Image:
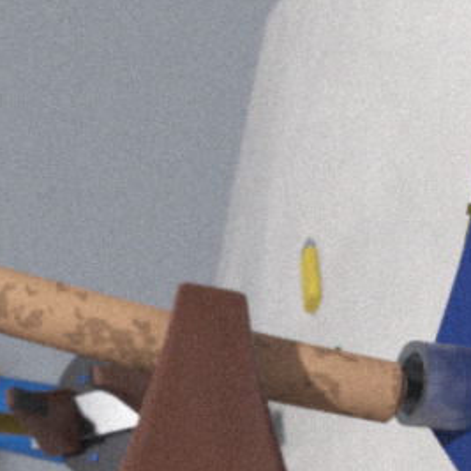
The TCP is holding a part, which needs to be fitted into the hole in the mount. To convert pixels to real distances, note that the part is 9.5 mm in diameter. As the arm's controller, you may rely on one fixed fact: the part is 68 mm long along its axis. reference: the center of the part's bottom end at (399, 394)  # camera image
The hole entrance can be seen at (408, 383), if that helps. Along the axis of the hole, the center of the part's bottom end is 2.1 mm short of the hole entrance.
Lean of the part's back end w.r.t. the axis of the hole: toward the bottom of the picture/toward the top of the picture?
Up

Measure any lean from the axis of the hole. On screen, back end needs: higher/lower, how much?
Lower, 5°

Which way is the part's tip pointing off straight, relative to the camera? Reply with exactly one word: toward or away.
toward

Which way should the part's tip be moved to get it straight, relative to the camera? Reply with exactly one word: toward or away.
away

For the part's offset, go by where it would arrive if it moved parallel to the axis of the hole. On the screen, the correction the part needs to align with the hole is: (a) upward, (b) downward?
(a) upward

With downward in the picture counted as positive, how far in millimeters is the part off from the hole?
+2 mm

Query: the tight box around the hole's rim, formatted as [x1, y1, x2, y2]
[395, 351, 422, 414]

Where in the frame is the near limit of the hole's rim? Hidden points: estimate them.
(422, 384)

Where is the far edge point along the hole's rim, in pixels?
(396, 382)

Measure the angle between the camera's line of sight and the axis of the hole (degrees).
65°

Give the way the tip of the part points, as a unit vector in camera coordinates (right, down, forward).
[0.96, 0.24, 0.14]

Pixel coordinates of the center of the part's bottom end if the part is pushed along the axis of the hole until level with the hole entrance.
(411, 395)

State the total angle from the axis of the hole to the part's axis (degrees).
7°
